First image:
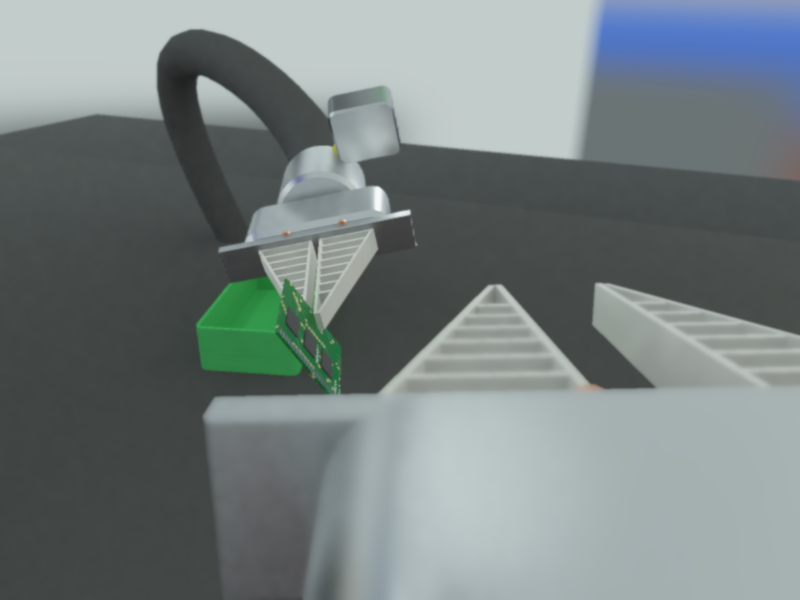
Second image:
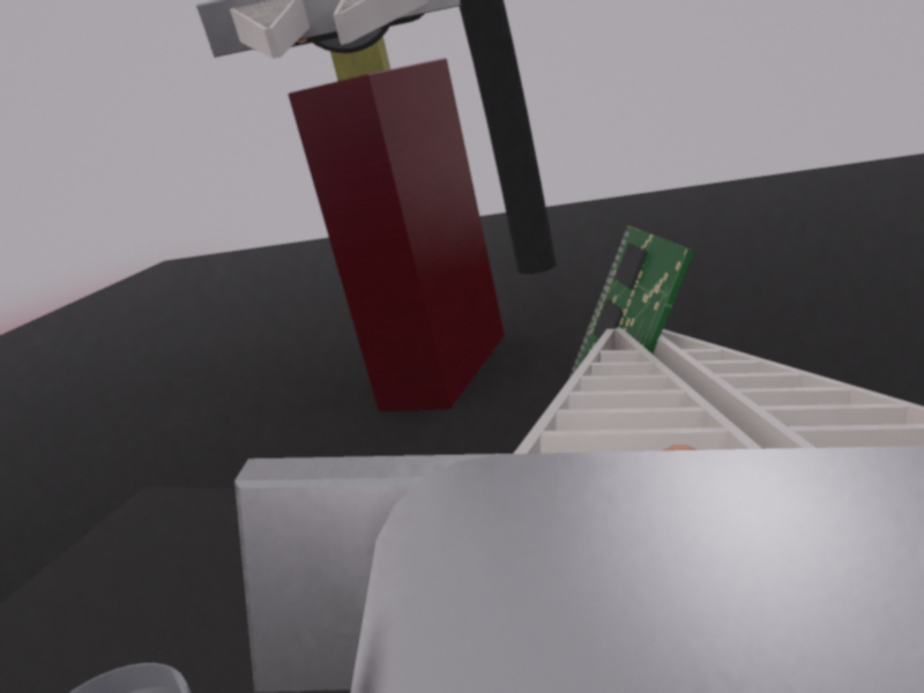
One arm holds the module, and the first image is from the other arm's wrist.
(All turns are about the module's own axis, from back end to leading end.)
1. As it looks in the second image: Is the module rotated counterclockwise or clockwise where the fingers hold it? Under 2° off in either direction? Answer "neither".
clockwise

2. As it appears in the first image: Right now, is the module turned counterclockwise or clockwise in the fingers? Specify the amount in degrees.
counterclockwise, 19°

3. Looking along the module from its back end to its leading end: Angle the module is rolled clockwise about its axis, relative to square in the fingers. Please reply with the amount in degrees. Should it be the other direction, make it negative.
19

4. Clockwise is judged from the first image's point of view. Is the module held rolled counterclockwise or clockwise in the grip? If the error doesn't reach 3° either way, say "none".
counterclockwise
